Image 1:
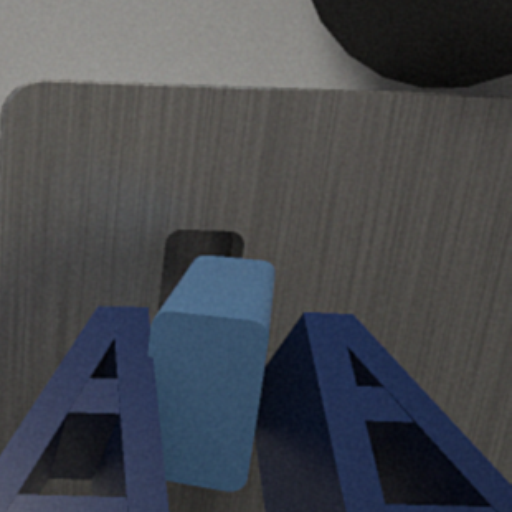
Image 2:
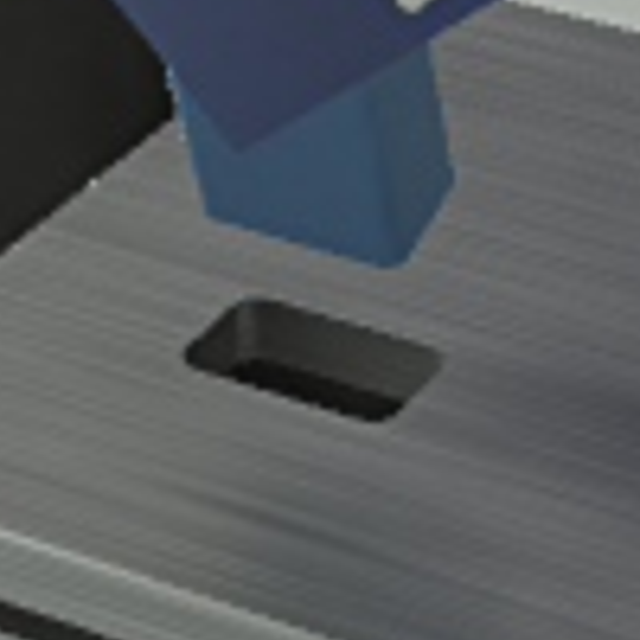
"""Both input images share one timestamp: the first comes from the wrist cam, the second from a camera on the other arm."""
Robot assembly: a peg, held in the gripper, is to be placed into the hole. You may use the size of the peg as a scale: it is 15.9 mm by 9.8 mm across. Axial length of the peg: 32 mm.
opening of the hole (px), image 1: (199, 291)
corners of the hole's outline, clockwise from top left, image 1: (166, 228), (246, 231), (230, 350), (154, 348)
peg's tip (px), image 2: (328, 192)
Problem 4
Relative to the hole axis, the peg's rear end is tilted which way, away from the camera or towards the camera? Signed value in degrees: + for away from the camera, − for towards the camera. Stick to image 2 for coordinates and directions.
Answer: -18
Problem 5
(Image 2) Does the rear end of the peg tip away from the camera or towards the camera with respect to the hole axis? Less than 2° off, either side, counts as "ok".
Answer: towards
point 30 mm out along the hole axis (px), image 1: (274, 352)
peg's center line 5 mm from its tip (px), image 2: (317, 142)
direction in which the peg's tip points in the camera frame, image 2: [0.12, 0.73, 0.67]
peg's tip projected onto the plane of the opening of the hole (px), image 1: (197, 297)
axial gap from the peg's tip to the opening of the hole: 14 mm
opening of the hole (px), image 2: (314, 357)
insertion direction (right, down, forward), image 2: [-0.04, 0.91, 0.41]
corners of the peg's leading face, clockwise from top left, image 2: (260, 115), (462, 170), (398, 273), (193, 214)
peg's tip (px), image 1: (225, 321)
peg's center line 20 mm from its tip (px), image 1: (211, 365)
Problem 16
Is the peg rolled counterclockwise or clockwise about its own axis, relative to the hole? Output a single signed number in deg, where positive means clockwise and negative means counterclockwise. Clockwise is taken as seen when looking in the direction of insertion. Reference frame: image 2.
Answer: 0
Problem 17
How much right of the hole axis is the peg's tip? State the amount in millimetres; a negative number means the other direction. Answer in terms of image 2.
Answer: 1
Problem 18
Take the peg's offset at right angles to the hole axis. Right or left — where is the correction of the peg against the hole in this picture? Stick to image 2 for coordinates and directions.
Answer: Left
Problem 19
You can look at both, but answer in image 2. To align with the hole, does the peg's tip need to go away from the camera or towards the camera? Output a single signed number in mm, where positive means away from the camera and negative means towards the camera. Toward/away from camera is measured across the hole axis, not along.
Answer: 1
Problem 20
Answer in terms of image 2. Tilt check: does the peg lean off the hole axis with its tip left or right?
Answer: right
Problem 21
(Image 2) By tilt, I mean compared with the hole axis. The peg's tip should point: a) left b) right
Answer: a
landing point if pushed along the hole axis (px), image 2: (324, 362)
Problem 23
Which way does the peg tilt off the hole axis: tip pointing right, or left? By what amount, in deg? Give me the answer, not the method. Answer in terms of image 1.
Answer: 21° right
